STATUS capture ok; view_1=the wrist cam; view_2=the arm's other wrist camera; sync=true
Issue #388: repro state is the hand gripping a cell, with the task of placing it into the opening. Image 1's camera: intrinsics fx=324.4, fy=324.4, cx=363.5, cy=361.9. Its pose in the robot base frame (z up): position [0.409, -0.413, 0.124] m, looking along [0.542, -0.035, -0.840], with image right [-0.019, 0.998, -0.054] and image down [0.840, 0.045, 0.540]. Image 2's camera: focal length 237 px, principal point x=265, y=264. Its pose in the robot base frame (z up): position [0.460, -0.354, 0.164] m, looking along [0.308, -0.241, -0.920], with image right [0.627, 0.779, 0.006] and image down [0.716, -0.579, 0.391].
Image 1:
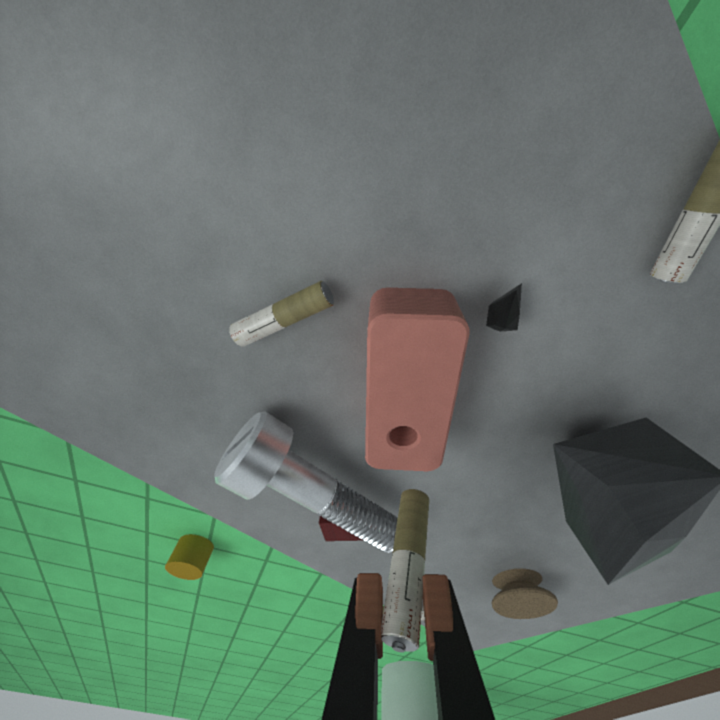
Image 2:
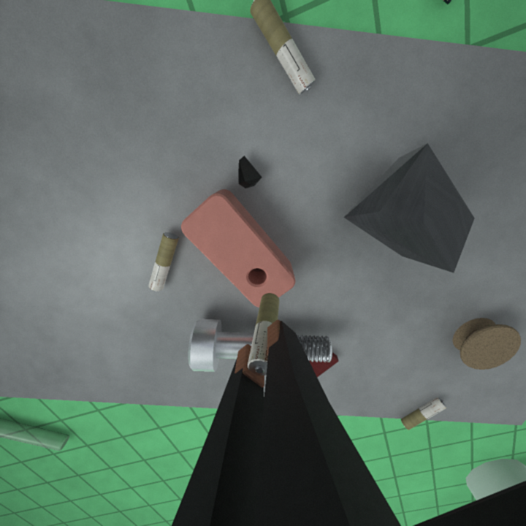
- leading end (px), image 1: x=415, y=497
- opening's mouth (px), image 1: x=403, y=438
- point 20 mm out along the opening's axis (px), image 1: x=406, y=478
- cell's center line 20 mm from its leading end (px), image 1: x=409, y=551
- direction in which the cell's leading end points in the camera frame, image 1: [0.23, -0.55, 0.81]
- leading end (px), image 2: x=270, y=299
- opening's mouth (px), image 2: x=257, y=277
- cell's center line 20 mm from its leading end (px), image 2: x=266, y=325
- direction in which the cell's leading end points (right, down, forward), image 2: [0.11, -0.50, 0.86]
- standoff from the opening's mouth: 22 mm
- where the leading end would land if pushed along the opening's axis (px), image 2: x=269, y=282
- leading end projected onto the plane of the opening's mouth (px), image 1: x=411, y=451

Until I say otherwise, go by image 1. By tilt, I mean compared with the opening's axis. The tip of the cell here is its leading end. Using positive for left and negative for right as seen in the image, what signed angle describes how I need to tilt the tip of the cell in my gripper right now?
10°

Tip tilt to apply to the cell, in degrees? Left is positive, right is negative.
+10°

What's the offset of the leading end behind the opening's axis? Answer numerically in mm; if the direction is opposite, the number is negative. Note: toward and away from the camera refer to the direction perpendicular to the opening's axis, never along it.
+8

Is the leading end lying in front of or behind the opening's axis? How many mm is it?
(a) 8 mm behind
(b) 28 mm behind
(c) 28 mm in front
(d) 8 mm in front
a

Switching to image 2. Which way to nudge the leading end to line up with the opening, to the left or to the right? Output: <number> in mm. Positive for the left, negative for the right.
+8

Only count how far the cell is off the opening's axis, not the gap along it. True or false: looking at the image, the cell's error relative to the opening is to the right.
True

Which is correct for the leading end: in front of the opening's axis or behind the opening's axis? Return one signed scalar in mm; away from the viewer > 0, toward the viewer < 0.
+3

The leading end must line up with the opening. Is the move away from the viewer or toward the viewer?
toward
